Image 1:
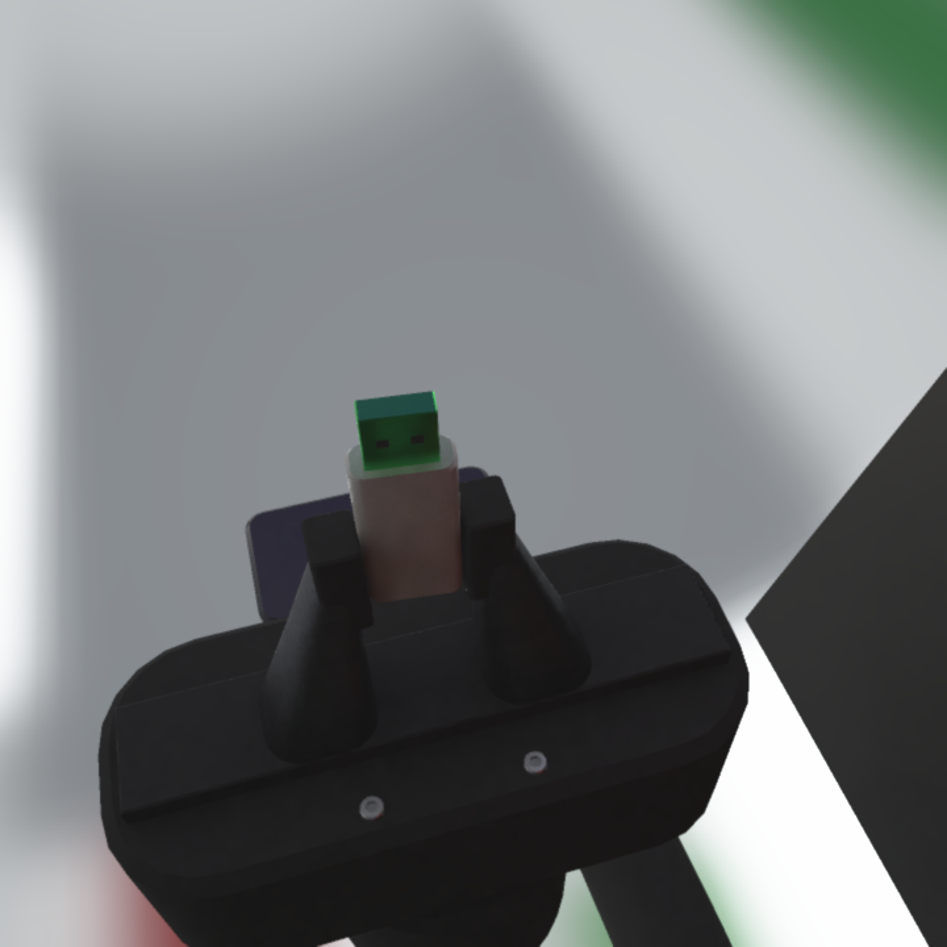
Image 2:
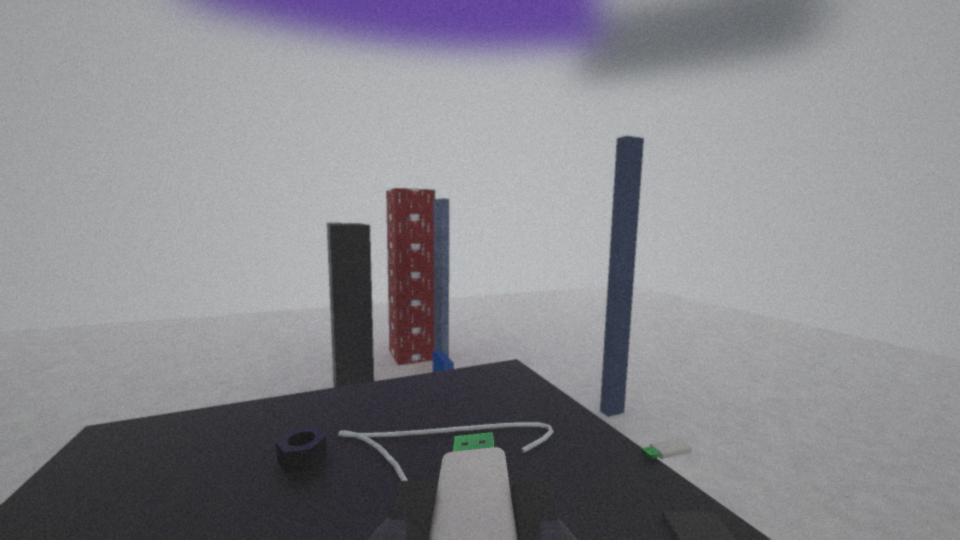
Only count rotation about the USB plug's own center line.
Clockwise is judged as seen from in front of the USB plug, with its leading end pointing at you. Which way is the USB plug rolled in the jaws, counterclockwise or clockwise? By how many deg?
7° clockwise
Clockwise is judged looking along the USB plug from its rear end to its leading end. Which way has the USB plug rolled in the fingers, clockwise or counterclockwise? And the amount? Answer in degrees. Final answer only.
7° counterclockwise
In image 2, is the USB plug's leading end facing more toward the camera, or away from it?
Away
